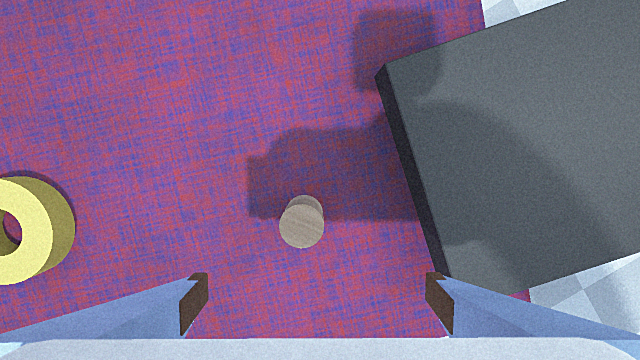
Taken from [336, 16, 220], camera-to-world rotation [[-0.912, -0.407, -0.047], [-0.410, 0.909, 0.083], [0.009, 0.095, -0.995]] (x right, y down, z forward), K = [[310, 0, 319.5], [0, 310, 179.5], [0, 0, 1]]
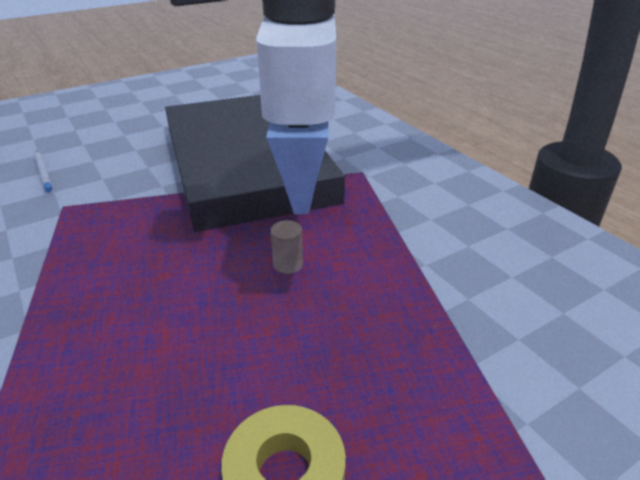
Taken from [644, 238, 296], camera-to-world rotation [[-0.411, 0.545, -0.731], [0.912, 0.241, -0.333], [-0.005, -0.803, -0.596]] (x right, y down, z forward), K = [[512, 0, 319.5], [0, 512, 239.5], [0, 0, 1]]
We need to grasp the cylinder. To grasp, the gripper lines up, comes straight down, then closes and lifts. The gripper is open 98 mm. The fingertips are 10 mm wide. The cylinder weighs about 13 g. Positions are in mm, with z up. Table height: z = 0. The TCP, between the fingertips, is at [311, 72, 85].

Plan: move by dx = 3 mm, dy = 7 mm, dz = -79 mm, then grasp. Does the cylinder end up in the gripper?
No.
